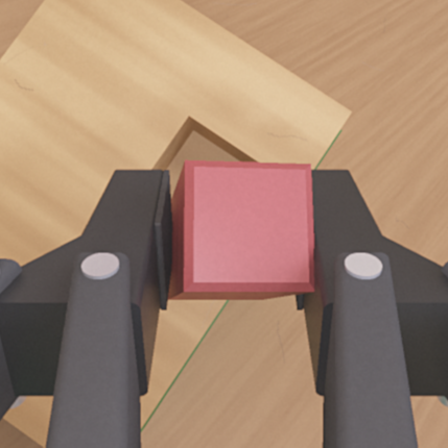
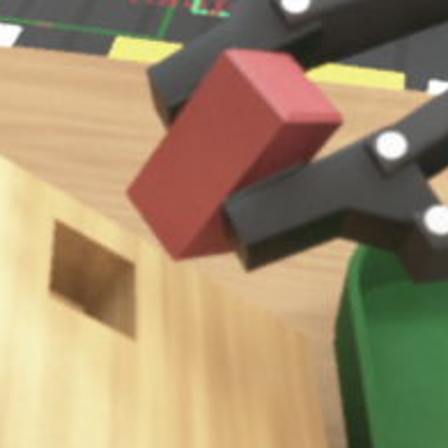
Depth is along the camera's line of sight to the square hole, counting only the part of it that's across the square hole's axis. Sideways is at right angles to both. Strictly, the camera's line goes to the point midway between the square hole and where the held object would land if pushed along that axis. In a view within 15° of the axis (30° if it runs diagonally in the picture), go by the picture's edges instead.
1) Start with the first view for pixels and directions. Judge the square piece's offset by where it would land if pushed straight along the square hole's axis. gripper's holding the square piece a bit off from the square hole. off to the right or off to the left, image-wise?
to the right

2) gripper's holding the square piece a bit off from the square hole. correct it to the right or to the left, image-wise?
to the left

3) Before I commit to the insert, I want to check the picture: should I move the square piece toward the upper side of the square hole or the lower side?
Move it toward the upper side in the picture.

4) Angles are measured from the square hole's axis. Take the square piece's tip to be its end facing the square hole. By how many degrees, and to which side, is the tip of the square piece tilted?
9° to the left

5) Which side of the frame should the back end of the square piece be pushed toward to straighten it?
Left

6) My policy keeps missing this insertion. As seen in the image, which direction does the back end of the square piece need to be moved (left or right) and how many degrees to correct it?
Left, 9 degrees

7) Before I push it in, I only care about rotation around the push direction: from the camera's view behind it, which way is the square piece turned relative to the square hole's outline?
Counterclockwise

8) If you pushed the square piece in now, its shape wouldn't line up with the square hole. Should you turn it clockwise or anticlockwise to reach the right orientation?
Turn it clockwise.

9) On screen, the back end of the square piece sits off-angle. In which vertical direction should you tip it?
Down
